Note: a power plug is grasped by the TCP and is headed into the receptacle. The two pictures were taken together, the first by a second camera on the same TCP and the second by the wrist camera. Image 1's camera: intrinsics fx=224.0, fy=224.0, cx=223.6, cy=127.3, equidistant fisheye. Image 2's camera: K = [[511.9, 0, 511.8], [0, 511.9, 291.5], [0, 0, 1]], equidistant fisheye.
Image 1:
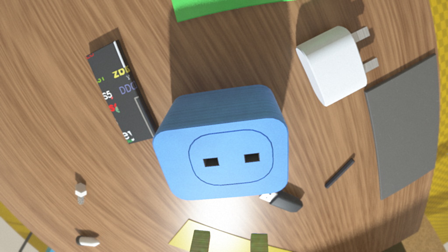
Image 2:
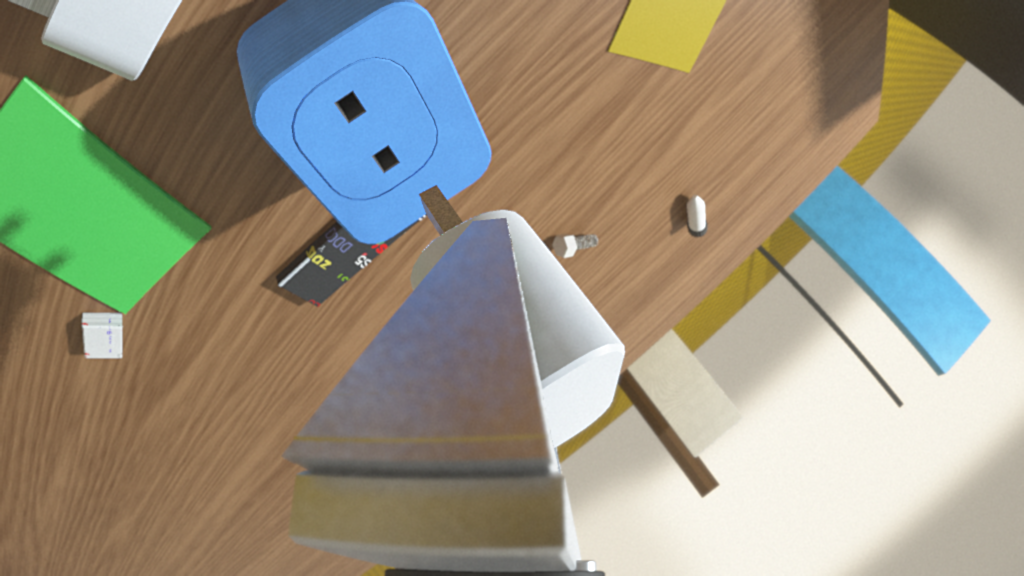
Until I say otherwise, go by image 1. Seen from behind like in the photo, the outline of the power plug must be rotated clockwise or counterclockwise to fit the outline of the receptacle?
counterclockwise
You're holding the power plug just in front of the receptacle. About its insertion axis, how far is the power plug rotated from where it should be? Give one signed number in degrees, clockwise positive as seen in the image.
+9°
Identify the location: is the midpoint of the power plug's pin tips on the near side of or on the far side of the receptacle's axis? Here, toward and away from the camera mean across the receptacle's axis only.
far side
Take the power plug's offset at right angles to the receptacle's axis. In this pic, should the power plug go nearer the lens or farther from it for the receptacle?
Nearer
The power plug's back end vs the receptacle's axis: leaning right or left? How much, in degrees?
3 degrees left
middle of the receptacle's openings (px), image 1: (231, 160)
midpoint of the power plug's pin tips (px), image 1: (230, 234)
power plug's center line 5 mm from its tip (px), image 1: (229, 245)
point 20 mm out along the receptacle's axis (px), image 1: (231, 186)
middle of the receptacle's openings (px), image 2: (369, 134)
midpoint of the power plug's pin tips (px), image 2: (441, 230)
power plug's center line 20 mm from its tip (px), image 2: (485, 296)
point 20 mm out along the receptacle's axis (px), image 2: (393, 173)
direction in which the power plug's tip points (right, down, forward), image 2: [-0.51, -0.72, 0.47]
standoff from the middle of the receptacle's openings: 45 mm
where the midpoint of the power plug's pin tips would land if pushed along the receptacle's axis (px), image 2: (376, 130)
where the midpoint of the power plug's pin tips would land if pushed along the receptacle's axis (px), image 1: (231, 163)
